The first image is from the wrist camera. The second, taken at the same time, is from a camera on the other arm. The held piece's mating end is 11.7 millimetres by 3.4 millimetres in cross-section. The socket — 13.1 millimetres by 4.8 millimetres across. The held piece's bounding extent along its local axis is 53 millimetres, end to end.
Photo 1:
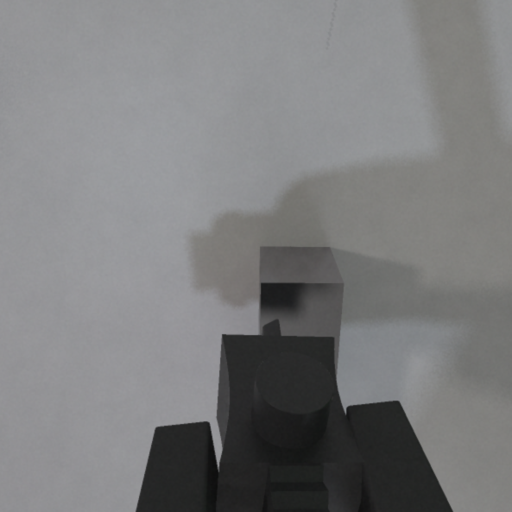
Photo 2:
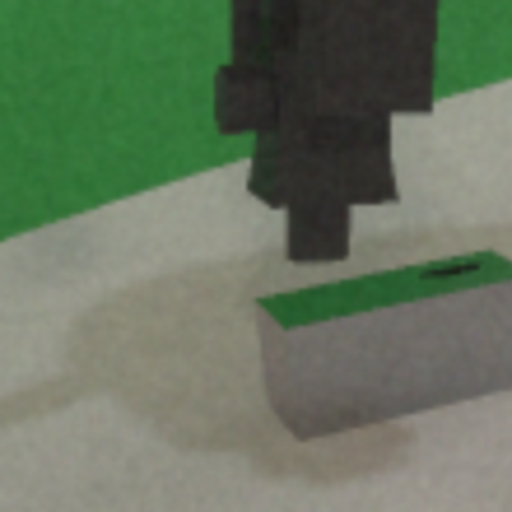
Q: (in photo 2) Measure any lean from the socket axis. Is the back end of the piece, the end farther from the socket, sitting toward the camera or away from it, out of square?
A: Away from it

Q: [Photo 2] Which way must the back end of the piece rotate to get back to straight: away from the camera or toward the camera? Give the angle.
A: Toward the camera, 5°

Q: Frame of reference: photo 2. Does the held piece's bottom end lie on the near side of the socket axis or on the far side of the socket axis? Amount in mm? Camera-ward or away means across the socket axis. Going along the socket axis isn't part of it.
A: 19 mm to the near side

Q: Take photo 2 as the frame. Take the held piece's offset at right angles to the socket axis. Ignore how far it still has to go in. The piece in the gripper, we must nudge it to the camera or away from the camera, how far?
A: Away from the camera, 19 mm.

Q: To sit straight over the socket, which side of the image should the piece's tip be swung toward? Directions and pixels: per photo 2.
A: Right

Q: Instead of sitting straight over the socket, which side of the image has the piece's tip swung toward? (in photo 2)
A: Left

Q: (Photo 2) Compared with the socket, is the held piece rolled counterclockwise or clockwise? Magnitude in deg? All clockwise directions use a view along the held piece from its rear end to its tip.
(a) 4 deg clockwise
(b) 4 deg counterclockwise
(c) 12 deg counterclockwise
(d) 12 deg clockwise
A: a

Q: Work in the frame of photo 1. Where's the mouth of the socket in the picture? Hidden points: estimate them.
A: (303, 410)

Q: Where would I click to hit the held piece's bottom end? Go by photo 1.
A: (268, 338)

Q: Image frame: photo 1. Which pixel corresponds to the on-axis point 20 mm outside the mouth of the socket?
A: (312, 477)

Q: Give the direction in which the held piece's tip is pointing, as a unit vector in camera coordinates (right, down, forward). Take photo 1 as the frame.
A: [-0.07, -0.43, 0.90]

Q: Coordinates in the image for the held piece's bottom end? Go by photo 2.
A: (319, 260)

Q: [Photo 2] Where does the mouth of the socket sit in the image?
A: (453, 270)

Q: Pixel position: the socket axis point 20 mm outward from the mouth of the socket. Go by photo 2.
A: (445, 168)

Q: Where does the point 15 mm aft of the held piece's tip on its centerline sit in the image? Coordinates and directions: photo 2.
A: (320, 175)

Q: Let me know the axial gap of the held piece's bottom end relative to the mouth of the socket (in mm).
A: 11

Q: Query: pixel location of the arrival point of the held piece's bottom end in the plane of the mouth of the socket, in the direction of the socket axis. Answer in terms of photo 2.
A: (326, 317)

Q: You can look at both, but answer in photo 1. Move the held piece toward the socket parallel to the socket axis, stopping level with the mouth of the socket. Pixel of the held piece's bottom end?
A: (267, 313)

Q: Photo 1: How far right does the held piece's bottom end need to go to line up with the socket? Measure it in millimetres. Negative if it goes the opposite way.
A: 7
